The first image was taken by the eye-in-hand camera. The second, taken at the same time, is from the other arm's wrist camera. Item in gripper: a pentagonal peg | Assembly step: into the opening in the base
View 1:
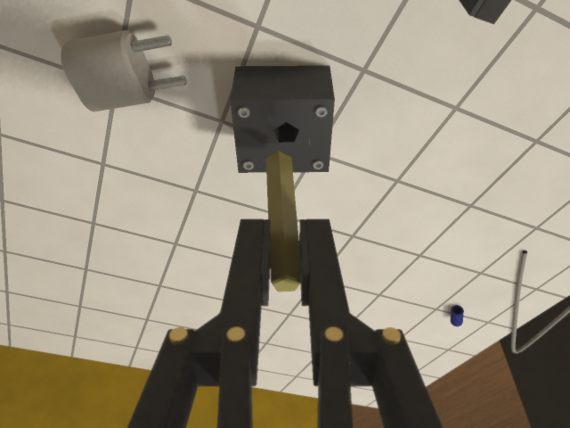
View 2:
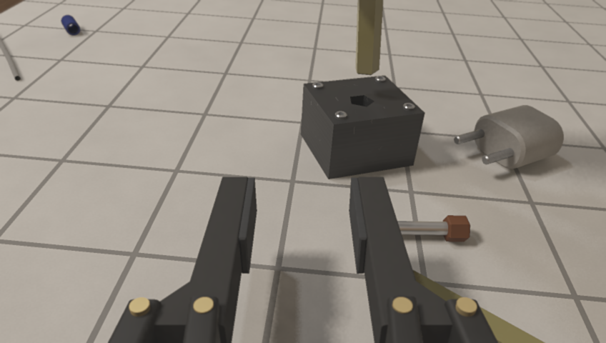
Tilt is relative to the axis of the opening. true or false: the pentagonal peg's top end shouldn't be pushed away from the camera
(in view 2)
true
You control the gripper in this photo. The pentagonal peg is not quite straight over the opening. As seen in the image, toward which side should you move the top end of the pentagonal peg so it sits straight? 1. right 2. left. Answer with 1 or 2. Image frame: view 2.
1
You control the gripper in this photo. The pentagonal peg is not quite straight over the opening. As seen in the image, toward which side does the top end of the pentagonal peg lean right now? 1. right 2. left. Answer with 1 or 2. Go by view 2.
2
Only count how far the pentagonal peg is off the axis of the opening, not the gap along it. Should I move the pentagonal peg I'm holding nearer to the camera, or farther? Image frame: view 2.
I should move it nearer.
